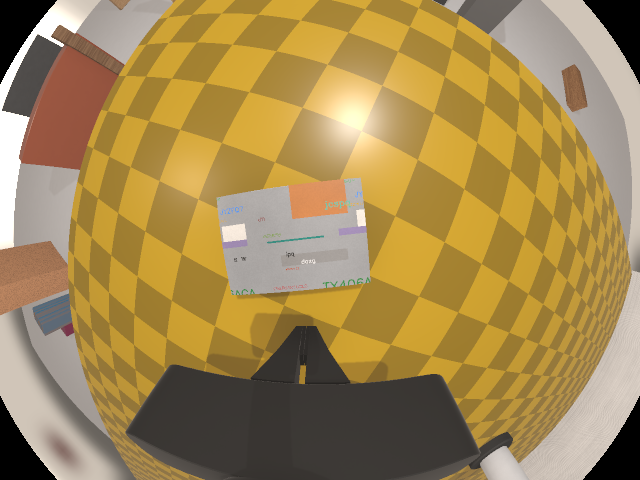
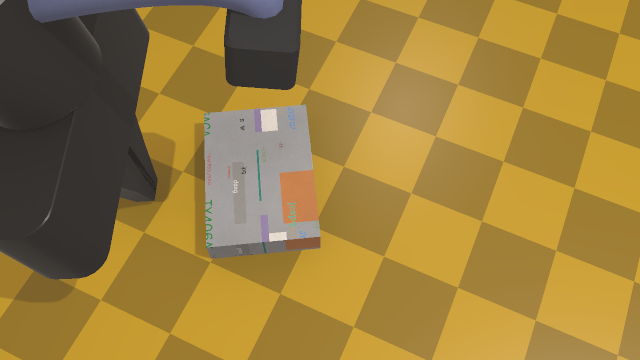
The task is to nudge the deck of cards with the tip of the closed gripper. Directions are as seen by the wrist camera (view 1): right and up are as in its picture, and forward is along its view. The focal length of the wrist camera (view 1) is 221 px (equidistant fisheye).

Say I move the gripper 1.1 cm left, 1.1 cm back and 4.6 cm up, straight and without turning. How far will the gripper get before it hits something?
About 2.9 cm

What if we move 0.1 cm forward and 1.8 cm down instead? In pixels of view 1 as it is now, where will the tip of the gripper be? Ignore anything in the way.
(307, 353)
